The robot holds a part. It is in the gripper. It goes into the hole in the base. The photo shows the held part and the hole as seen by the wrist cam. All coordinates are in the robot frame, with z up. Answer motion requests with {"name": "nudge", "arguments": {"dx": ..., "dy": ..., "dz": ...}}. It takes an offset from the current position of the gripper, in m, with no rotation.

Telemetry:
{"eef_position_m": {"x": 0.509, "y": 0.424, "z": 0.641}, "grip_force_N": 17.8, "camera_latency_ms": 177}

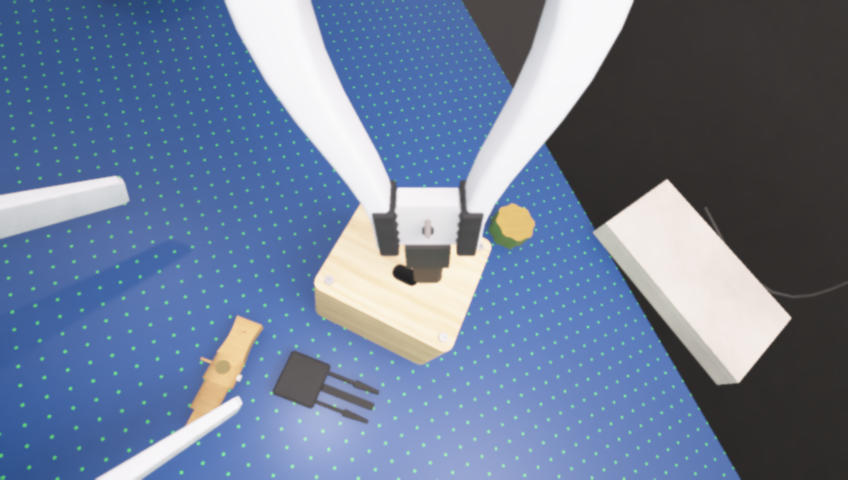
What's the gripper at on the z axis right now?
0.641 m
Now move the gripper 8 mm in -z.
{"name": "nudge", "arguments": {"dx": 0.000, "dy": 0.000, "dz": -0.008}}
